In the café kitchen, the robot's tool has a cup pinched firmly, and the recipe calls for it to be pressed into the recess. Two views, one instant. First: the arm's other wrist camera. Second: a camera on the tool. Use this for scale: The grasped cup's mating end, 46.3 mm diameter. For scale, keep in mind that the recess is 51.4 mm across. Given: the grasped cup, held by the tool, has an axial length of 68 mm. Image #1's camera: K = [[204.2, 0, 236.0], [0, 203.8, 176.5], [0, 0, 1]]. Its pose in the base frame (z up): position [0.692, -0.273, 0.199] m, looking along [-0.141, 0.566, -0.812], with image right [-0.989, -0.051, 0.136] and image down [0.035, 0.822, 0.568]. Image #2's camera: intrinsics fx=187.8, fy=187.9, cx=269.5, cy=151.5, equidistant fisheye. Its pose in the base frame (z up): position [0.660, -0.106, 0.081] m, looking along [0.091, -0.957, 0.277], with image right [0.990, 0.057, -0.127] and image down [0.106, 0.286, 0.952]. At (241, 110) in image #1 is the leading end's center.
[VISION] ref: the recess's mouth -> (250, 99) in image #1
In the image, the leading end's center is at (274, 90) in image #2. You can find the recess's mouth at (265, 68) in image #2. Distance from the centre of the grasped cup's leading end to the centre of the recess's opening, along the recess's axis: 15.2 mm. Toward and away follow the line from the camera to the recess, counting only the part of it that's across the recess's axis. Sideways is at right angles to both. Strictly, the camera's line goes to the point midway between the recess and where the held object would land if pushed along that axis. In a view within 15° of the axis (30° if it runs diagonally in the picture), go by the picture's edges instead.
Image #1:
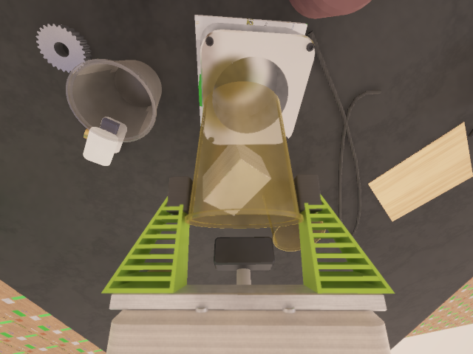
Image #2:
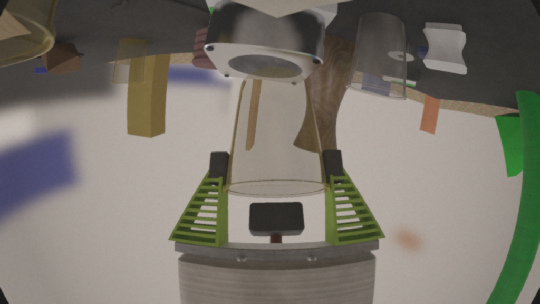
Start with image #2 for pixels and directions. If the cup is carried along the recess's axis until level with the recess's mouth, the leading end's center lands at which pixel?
(277, 69)

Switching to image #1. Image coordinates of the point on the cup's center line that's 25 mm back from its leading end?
(242, 146)

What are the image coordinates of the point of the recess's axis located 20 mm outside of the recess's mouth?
(256, 113)

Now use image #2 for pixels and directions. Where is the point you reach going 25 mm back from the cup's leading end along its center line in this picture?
(275, 122)

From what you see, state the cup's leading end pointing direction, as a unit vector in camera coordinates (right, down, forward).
[-0.01, -0.94, 0.33]

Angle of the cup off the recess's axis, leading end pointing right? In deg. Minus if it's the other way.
-6

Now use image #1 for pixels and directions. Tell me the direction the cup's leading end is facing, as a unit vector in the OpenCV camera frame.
[-0.01, -0.94, 0.33]

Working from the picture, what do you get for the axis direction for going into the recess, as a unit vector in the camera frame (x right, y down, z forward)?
[-0.13, -0.68, 0.73]

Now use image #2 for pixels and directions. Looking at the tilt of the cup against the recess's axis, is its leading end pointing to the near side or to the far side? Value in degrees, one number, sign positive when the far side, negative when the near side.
28

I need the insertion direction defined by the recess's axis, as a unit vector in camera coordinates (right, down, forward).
[0.12, -0.98, -0.14]

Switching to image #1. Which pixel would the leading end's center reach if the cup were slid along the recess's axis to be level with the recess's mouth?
(238, 100)

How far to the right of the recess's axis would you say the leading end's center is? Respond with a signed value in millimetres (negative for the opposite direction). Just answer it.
-7.7

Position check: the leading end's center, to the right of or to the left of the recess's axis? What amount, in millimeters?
Left, 7.7 mm
